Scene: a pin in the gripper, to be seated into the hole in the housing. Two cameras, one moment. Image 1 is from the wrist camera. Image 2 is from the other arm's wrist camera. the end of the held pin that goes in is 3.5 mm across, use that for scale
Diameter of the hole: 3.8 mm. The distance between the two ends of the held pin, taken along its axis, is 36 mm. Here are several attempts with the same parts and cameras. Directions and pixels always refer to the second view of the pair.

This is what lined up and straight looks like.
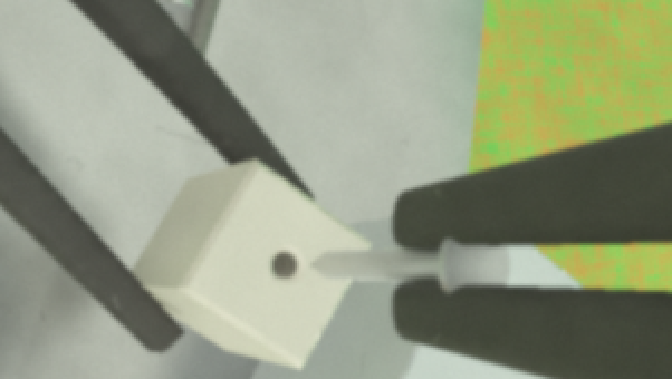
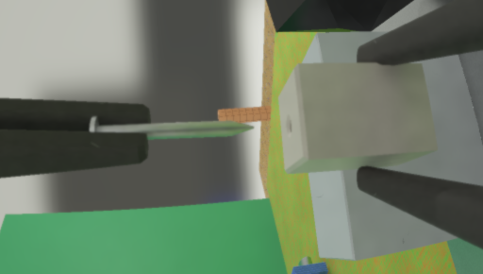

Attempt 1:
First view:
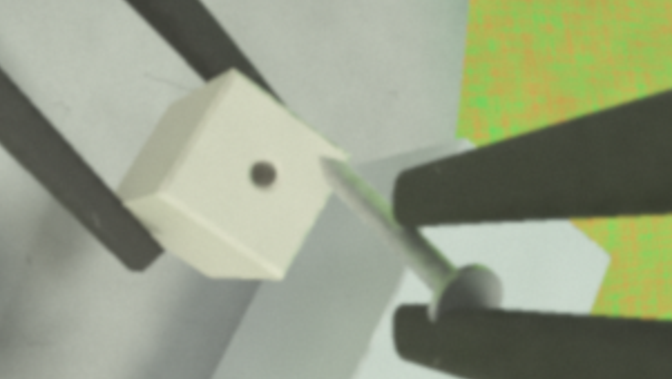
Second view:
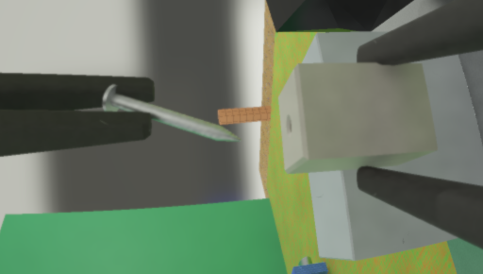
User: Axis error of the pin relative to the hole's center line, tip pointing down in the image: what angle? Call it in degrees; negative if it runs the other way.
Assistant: 19
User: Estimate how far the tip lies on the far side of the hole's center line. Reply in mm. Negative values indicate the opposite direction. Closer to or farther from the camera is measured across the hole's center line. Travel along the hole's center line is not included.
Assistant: 1.1
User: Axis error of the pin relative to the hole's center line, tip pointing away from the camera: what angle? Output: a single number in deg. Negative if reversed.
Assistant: -21
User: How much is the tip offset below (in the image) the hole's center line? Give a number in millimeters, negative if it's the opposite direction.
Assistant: 2.8
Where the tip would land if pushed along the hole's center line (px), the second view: (288,138)

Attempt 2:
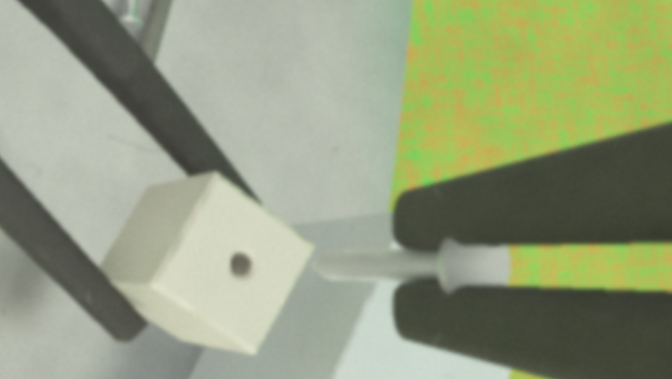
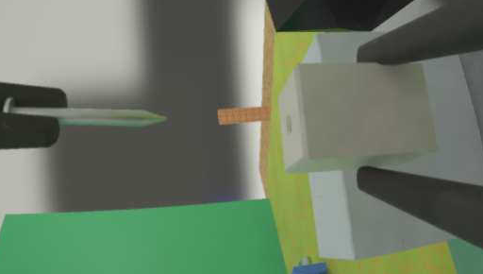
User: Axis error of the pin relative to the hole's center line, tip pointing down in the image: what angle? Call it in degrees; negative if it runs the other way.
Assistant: 4
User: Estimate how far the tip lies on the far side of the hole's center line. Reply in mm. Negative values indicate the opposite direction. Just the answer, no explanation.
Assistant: -2.4
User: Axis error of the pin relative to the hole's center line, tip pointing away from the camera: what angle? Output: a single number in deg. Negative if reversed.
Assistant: 4
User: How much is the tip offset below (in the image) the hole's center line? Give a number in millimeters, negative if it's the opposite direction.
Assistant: -2.6
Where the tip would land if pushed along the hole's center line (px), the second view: (290,114)

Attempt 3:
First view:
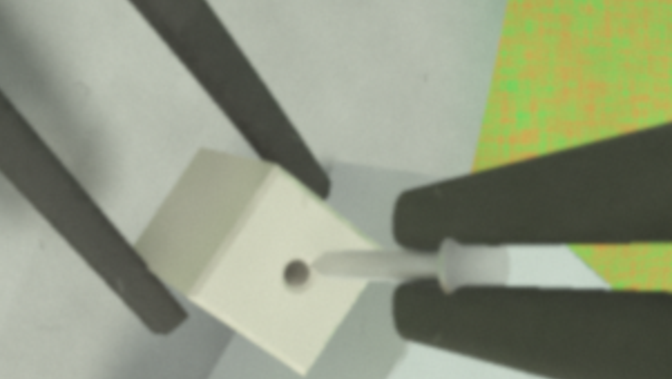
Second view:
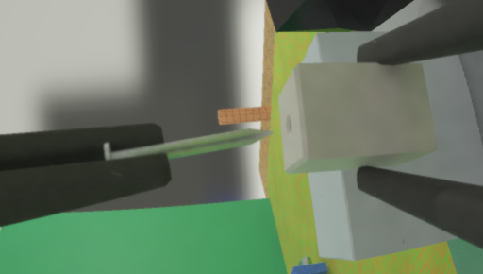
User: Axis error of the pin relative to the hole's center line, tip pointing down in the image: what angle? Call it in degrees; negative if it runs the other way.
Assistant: -7
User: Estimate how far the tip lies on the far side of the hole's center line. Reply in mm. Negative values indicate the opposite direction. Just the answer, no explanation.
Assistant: -1.6
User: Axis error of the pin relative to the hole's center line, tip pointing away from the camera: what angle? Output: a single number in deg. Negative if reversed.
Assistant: 8
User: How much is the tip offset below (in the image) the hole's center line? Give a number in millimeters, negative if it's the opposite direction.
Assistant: 1.3
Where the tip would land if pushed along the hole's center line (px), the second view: (290,131)
